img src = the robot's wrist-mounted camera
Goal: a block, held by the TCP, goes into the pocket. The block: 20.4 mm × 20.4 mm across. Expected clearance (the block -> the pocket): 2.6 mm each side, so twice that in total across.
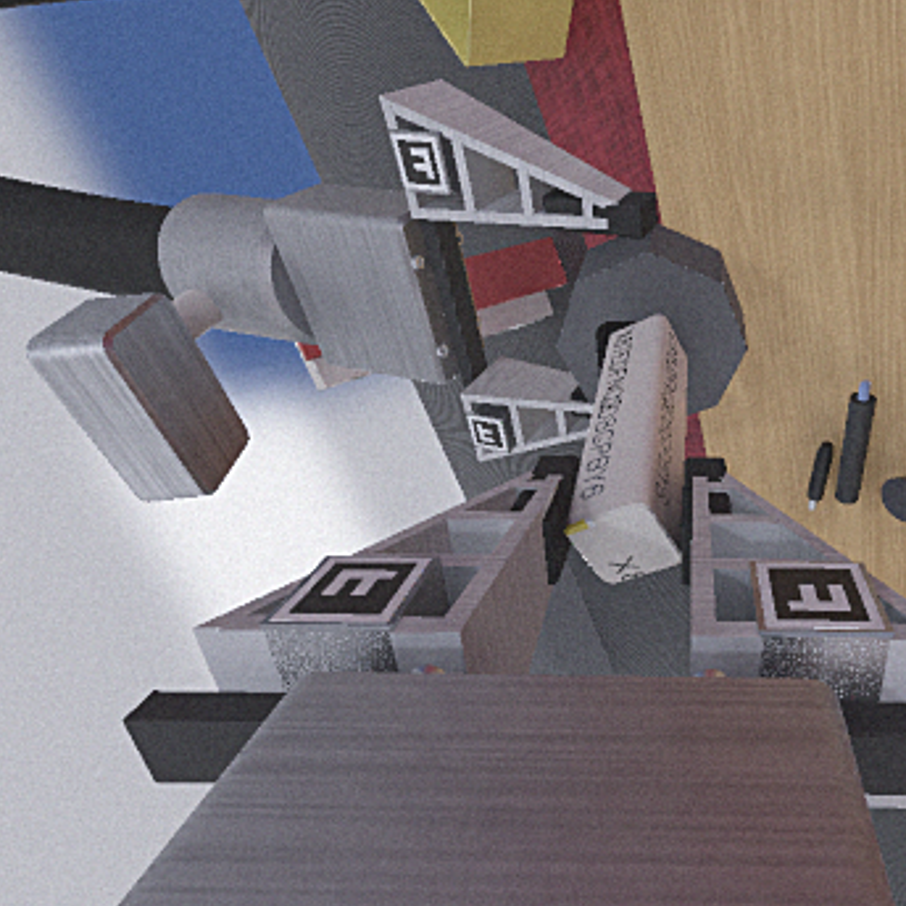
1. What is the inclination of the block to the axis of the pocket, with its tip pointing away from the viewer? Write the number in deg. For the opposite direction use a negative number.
0

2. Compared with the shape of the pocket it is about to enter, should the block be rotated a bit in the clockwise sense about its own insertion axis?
Yes

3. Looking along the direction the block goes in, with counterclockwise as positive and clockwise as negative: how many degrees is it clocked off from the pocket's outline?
25°

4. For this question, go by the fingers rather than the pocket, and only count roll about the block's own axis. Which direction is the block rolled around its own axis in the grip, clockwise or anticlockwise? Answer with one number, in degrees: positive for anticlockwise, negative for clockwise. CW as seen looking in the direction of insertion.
25

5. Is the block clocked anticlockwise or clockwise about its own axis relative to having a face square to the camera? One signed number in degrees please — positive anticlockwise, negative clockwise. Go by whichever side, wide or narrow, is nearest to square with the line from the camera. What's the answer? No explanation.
33

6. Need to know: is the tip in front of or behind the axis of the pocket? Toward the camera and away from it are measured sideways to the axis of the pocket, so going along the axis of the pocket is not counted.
In front

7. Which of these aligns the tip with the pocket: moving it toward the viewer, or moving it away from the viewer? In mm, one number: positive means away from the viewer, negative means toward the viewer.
5

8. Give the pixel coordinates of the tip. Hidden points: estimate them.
[648, 350]

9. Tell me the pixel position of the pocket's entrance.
[636, 356]

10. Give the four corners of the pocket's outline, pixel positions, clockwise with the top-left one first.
[593, 320], [674, 321], [675, 390], [600, 389]

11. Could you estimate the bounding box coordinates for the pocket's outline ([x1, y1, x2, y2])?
[593, 320, 675, 390]

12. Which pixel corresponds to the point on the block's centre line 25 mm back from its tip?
[643, 391]

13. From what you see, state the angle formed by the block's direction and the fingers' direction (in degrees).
14

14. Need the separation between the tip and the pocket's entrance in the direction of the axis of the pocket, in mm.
4

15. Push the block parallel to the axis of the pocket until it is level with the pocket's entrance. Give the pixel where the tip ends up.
[649, 344]

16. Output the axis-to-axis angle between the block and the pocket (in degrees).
0
